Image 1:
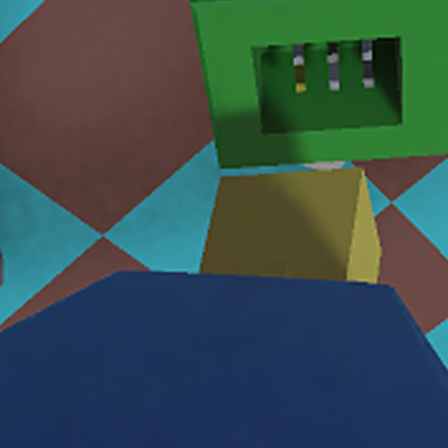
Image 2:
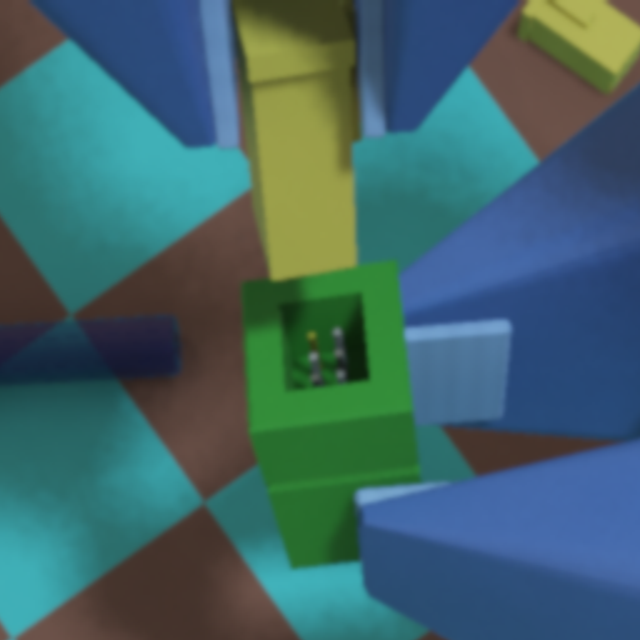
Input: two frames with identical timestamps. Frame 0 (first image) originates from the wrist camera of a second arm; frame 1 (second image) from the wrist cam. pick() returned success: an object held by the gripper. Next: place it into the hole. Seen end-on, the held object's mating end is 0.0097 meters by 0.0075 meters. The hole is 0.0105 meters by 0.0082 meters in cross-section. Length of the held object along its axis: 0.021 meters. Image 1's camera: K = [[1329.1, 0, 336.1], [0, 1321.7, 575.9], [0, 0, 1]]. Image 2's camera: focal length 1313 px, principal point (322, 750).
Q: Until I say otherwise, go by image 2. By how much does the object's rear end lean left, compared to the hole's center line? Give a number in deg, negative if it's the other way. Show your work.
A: Tip at (304, 239)
20 mm back along its center line: (288, 20)
If it were straight, that would be at (266, 49)
The difference has a component of 26.8 px right
At about 13.27 px/mm, that's 26.8 / 13.27 = 2.0 mm
Its rear end leans asin(2.0 / 20) = 6° that way, so its tip points left
Final answer: -6
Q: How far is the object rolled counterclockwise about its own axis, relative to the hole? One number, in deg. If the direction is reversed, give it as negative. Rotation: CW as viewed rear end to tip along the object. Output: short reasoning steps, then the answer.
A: Across its tip, its midline runs from (262, 247) to (345, 232)
Matched to the hole, that would run from (262, 243) to (346, 236)
So it's rolled about 8° counterclockwise
Final answer: 8
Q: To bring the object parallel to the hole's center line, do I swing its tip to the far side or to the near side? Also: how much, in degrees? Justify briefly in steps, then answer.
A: Tip at (304, 239)
20 mm back along its center line: (288, 20)
If it were straight, that would be at (266, 49)
The difference has a component of 27.4 px to the far side
At about 9.6 px/mm, that's 27.4 / 9.6 = 2.9 mm
Its rear end leans asin(2.9 / 20) = 8° that way, so its tip points to the near side
Final answer: far side, 8 degrees
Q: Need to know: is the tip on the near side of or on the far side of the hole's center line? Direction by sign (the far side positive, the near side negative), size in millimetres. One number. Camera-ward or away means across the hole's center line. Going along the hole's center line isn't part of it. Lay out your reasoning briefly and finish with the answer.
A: Image 2: tip at (304, 239), hole at (323, 341)
Image 1: tip at (303, 211), hole at (329, 87)
Let g be the gap along the axis, d the offset away from image 2's camera, and s the offset to the right in image 2
s ≈ 0.0 mm
In image 2 it looks 8.8 mm out along the axis: 0.63 g + 0.78 d = 8.8
In image 1 it looks -2.3 mm across the axis (right is positive): -0.99 d - 0.1 s = -2.3
Solving: g = 11.1 mm, d = 2.3 mm
Final answer: 2.3
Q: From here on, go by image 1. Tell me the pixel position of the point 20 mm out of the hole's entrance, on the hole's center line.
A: (341, 309)
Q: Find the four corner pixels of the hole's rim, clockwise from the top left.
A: (251, 47), (401, 36), (402, 124), (262, 134)
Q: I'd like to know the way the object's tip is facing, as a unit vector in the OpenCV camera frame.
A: [0.11, -0.85, 0.51]
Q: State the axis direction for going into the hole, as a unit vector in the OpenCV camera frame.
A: [-0.04, -0.90, 0.44]
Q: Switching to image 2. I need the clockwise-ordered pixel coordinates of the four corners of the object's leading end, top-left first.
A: (253, 212), (334, 198), (356, 268), (272, 283)
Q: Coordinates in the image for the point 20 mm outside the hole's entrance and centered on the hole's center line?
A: (293, 185)
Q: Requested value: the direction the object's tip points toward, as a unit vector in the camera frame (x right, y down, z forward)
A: [0.05, 0.50, 0.86]
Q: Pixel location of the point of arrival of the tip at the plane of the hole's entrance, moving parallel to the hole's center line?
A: (320, 322)
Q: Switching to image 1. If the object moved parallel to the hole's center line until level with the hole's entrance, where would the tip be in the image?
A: (298, 91)
